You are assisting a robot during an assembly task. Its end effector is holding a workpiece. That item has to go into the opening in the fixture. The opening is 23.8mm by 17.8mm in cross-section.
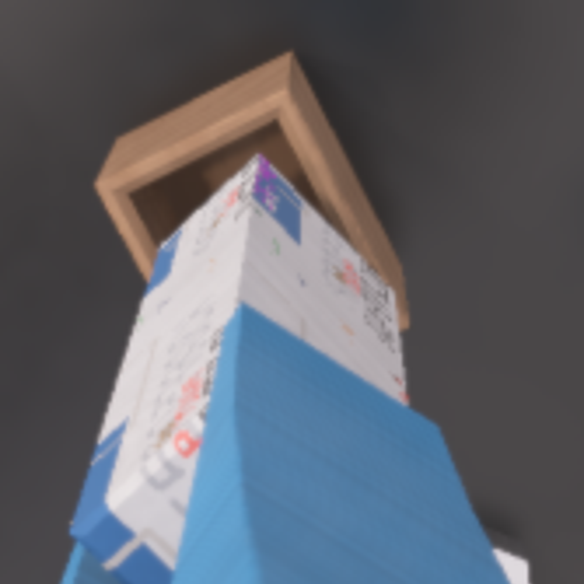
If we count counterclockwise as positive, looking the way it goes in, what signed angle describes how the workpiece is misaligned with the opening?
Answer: 17°

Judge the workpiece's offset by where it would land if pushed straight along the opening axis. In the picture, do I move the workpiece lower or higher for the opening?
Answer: Move it higher in the picture.

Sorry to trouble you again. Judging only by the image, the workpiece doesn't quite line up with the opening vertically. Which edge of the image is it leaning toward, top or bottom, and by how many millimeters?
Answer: Bottom, 0.6 mm

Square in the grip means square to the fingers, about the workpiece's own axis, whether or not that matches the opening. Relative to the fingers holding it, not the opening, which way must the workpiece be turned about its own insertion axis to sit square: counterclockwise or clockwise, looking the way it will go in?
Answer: Counterclockwise

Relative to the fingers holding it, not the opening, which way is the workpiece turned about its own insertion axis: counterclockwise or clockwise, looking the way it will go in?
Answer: Clockwise

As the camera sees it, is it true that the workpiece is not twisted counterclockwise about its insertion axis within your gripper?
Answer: Yes

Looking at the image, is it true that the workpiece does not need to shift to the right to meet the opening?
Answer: Yes
